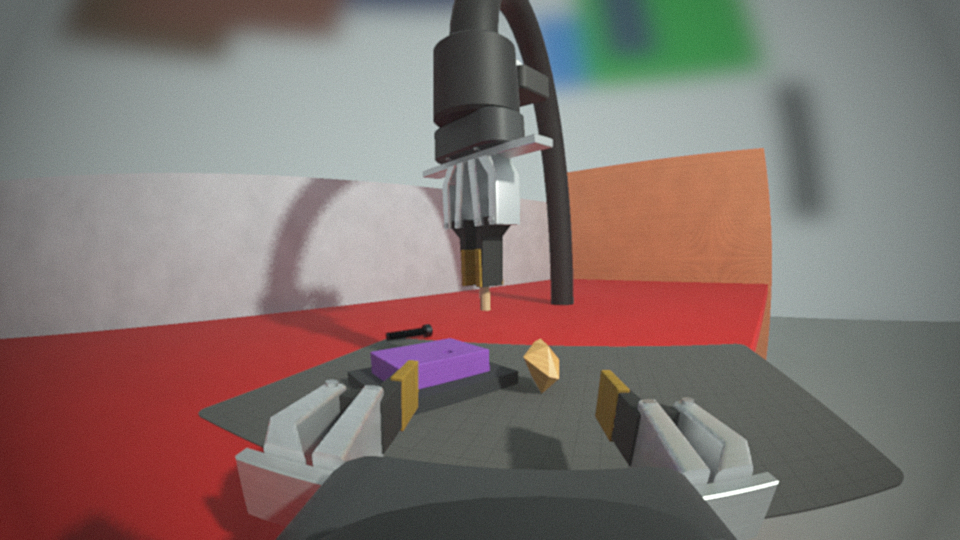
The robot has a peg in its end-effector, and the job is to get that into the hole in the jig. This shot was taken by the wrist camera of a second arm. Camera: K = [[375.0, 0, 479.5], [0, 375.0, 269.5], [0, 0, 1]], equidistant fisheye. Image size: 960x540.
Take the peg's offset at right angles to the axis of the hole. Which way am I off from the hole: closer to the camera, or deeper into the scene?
Deeper into the scene.
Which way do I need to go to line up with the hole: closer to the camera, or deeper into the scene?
Closer to the camera.
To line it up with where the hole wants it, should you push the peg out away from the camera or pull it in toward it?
Pull in
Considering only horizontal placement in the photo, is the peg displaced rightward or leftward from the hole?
It's displaced rightward.
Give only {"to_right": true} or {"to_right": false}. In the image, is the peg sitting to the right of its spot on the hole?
{"to_right": true}
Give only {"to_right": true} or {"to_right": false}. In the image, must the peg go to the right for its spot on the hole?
{"to_right": false}
